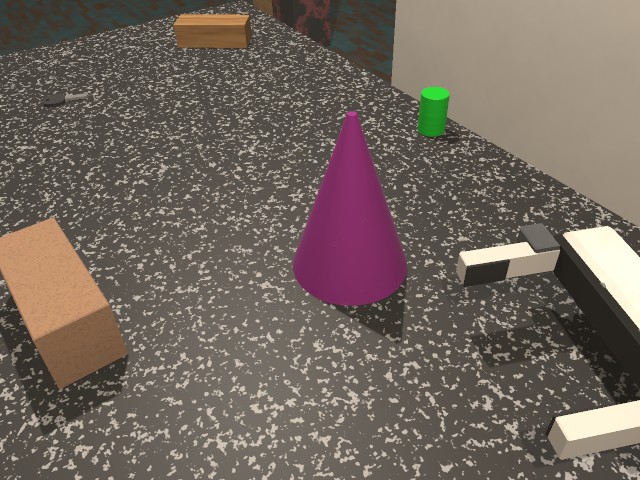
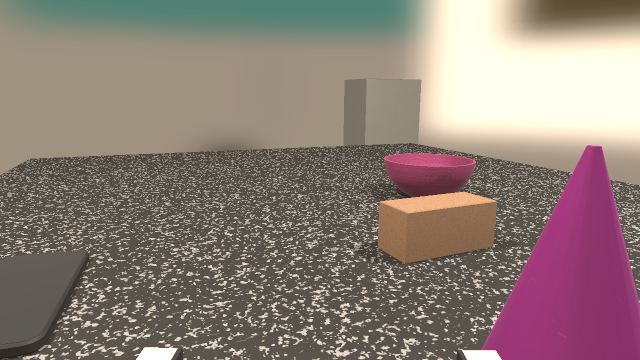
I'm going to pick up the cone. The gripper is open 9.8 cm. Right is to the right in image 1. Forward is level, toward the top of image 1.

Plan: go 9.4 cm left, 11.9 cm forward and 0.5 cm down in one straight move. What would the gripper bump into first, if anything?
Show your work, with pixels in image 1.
Path of the gripper's tip: (502, 341) to (321, 212)
Height above the table: 4.4 cm to 3.9 cm
After 5.5 cm, a finger hits the cone at (393, 230).
Answer: The cone
